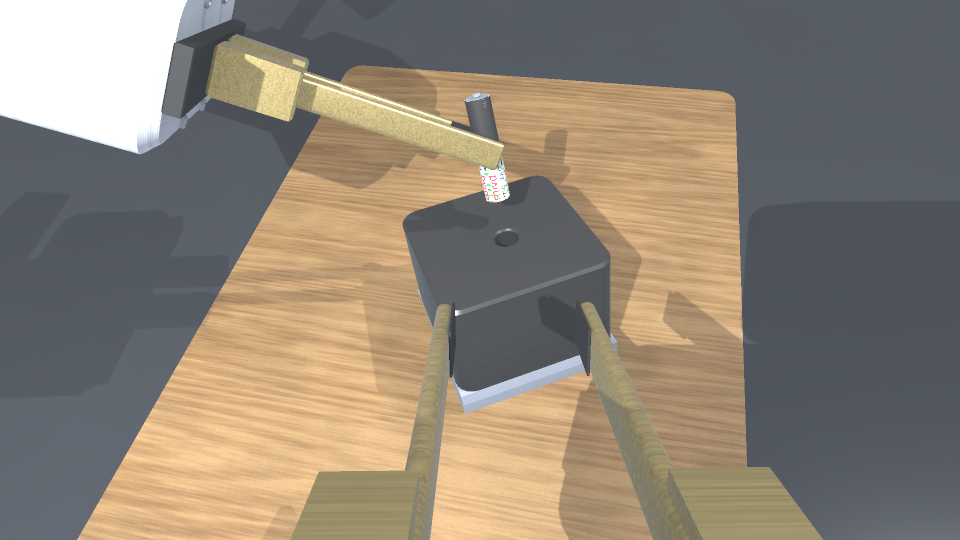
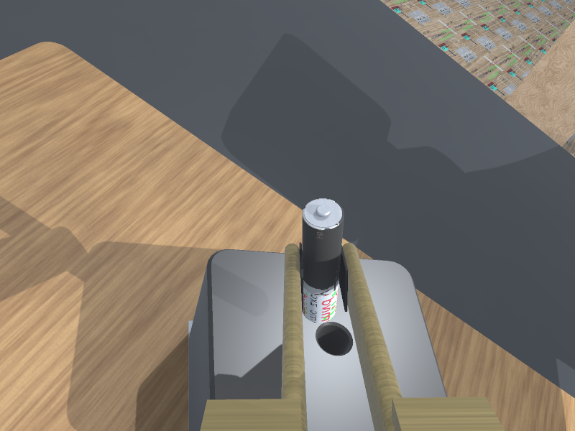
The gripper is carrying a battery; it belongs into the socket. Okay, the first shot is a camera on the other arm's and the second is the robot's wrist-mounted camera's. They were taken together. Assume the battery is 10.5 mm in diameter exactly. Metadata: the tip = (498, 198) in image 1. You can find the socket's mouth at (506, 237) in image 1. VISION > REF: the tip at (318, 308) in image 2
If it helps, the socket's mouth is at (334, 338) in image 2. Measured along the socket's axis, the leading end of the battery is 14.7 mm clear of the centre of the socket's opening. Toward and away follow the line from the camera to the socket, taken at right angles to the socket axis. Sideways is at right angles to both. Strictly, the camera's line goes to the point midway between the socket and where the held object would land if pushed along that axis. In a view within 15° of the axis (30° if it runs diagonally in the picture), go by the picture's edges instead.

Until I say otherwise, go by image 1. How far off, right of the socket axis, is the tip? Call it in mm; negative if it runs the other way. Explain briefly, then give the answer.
Tip at (498, 198), socket at (506, 237)
Gap along the axis ≈ 14.7 mm
Pushed straight in, it lands at (501, 225)
Its miss has a component of 3.1 px left
Scale that way ≈ 2.27 px/mm
Offset = 3.1 / 2.27 = 1.4 mm
=> -1.4
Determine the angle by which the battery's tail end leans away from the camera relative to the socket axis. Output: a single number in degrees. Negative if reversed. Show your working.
Tip at (498, 198)
30 mm back along its center line: (484, 130)
If it were straight, that would be at (490, 136)
The difference has a component of 9.0 px away from the camera
At about 1.22 px/mm, that's 9.0 / 1.22 = 7.4 mm
Its tail end leans asin(7.4 / 30) = 14° that way, so its tip points toward the camera
=> 14
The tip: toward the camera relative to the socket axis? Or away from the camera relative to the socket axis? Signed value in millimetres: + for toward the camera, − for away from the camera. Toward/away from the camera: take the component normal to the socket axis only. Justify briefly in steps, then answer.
Image 1: tip at (498, 198), socket at (506, 237)
Image 2: tip at (318, 308), socket at (334, 338)
Let g be the gap along the axis, d the offset away from image 1's camera, and s the offset to the right in image 1
s ≈ -1.4 mm
In image 1 it looks 17.3 mm out along the axis: 0.79 g + 0.62 d = 17.3
In image 2 it looks -8.4 mm across the axis (right is positive): -0.95 d - 0.31 s = -8.4
Solving: g = 14.6 mm, d = 9.3 mm
=> -9.3
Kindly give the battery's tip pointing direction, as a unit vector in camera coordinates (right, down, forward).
[0.21, 0.87, 0.44]
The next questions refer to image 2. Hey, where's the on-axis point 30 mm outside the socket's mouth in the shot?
(365, 284)
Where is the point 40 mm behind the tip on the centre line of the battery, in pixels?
(322, 223)
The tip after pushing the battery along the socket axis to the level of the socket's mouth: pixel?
(306, 334)
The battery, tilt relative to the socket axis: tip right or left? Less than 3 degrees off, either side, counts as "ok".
right
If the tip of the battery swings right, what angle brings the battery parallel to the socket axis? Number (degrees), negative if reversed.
-13
